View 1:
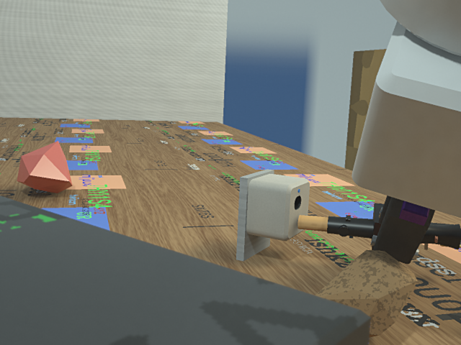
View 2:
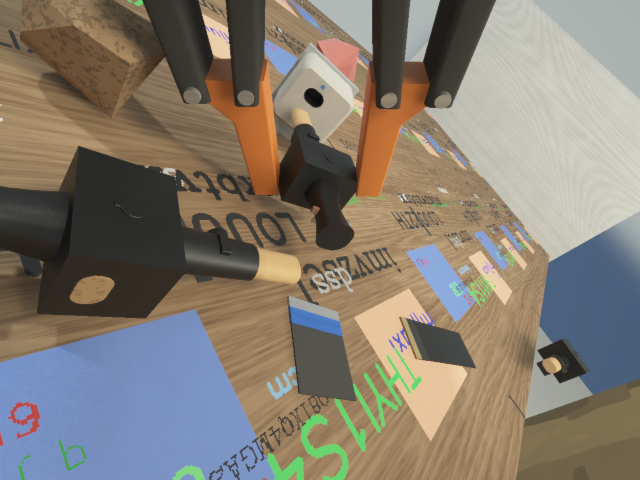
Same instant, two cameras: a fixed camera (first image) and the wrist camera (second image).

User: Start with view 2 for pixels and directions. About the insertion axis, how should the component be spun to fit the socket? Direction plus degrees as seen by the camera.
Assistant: CW 10°

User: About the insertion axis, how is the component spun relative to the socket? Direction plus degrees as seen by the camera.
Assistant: CCW 10°

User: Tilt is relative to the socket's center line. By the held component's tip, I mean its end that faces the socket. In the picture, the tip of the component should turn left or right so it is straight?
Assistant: right

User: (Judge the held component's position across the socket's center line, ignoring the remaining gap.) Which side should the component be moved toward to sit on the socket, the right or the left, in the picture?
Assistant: right

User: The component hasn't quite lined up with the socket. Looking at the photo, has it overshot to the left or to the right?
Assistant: It has overshot to the left.

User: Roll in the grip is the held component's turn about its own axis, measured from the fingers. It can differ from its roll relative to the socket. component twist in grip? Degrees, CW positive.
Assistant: +31°

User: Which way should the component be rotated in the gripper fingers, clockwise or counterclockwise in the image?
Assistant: Counterclockwise

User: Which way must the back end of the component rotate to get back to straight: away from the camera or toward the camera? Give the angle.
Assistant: Toward the camera, 7°

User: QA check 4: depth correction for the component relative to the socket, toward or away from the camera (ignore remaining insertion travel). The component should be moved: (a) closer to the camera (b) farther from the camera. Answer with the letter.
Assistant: a
